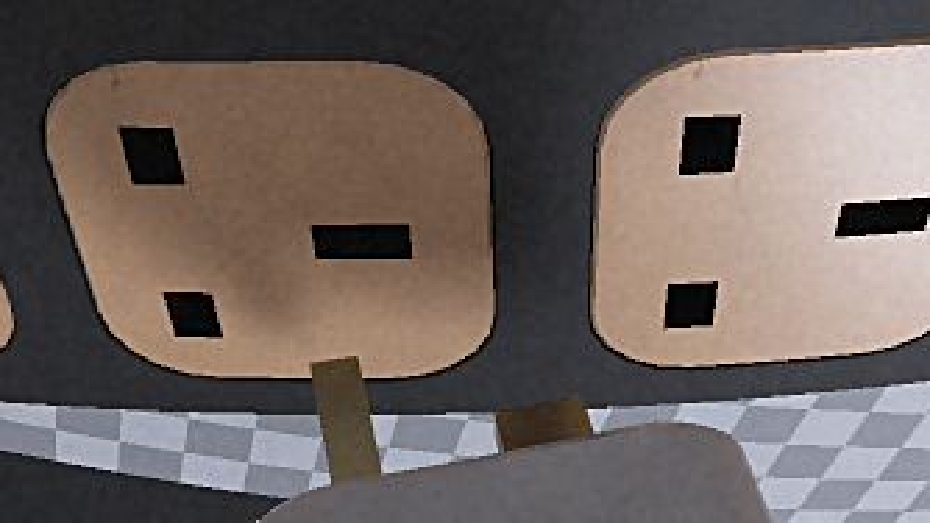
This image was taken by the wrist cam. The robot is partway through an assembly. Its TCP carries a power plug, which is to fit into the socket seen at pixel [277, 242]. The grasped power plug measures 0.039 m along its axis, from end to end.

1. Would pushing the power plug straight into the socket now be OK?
Not yet. Tilt the power plug's rear end 11° to the left, pivoting on its leading end. Move the power plug 16.4 mm to the left and 10.9 mm toward the viewer. Then push it straight in.
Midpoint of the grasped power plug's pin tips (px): (454, 428)
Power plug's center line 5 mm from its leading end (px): (466, 473)
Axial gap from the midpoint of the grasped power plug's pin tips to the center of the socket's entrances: 11.8 mm
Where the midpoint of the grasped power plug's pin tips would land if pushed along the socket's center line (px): (453, 325)
